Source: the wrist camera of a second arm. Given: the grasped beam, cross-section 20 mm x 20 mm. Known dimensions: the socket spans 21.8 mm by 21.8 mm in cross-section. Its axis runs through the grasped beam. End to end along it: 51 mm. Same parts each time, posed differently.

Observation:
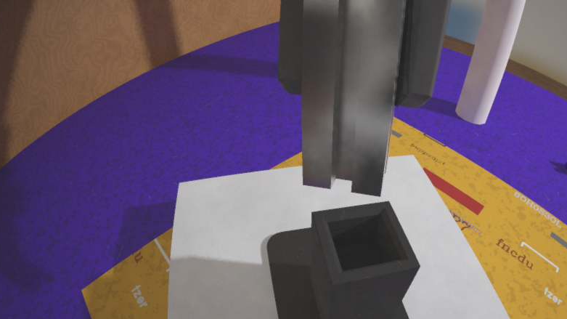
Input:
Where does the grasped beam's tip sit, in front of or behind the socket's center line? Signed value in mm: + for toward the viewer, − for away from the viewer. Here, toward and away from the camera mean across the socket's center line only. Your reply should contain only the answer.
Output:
3.6
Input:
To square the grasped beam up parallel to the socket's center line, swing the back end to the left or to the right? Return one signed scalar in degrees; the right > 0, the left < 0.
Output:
4

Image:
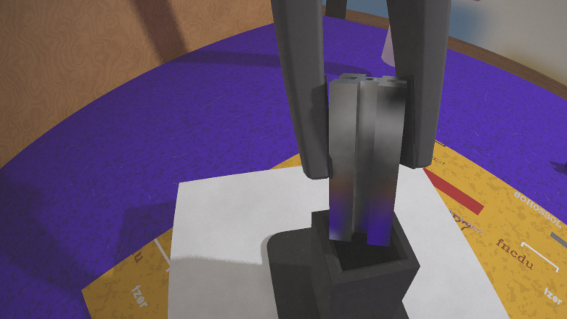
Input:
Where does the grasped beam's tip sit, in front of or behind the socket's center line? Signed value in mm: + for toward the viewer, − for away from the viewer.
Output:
-2.3
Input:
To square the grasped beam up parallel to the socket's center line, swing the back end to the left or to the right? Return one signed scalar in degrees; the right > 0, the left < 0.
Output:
7

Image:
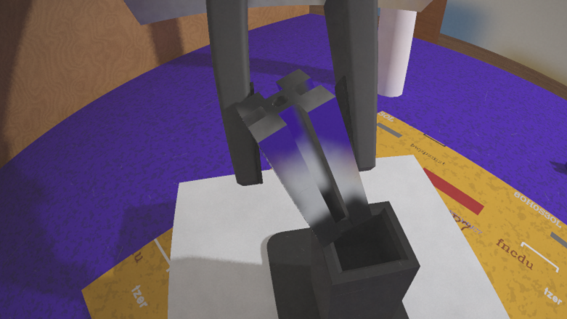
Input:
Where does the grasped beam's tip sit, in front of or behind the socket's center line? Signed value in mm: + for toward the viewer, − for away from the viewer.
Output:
-5.5
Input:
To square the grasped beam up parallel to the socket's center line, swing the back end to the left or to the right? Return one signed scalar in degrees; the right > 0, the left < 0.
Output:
17

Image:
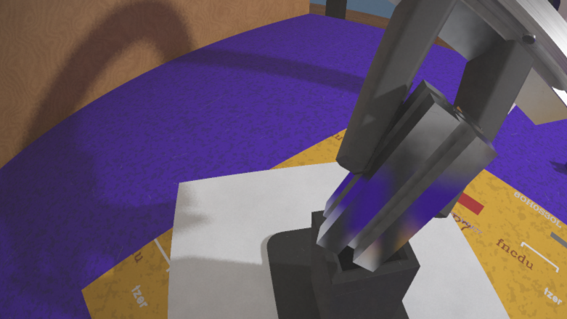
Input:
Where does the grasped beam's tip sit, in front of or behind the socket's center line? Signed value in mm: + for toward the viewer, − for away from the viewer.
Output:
7.9
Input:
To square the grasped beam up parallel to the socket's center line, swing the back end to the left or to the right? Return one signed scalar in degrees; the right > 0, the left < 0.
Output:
-26

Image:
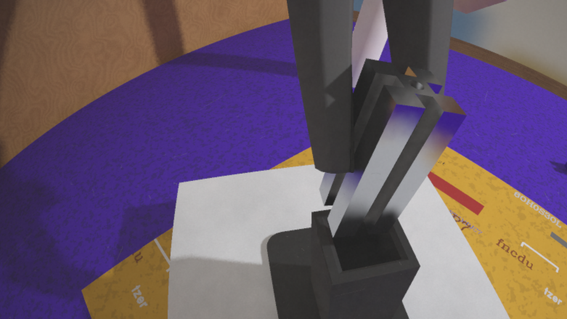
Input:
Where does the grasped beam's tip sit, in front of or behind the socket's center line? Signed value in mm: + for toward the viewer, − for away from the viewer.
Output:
-3.5
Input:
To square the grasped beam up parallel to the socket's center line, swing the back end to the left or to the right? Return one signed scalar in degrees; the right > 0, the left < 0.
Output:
-12

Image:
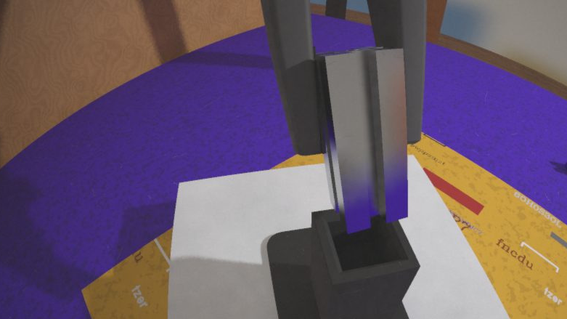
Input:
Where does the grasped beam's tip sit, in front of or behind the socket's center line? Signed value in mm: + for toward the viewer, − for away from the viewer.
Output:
-1.6
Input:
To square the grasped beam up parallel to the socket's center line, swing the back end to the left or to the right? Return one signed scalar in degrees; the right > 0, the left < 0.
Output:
14

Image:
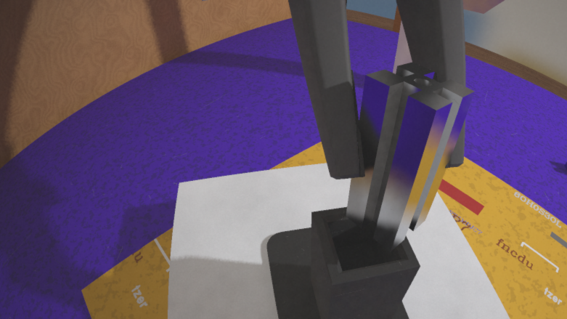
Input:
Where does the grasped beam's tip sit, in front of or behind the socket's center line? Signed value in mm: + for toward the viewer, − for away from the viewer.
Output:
-3.9
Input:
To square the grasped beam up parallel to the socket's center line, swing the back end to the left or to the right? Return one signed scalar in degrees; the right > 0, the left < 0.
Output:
0
